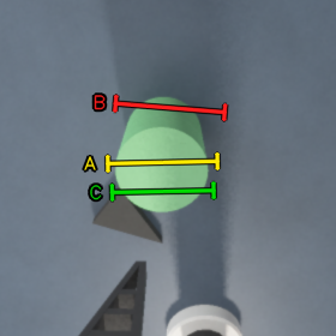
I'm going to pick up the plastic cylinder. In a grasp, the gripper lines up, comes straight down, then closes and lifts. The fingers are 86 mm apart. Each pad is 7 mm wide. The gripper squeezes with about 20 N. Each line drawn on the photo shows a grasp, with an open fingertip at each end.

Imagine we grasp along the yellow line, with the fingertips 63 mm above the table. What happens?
It's held firmly, and lifts cleanly.
